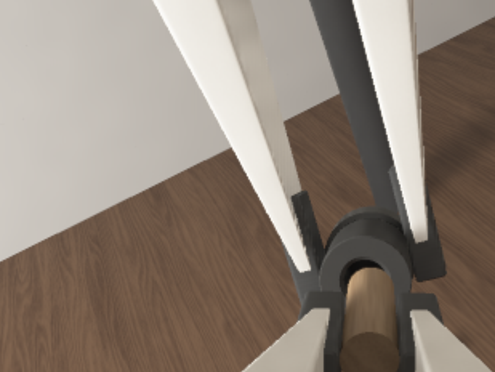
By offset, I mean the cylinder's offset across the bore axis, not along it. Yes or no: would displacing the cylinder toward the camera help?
No

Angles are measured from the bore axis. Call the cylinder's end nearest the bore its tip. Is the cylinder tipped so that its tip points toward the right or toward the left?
Its tip points toward the left.

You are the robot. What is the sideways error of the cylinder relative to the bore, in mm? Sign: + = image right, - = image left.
+1.8 mm

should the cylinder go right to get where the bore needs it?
no

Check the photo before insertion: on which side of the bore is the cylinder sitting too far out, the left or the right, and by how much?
The right, 1.8 mm
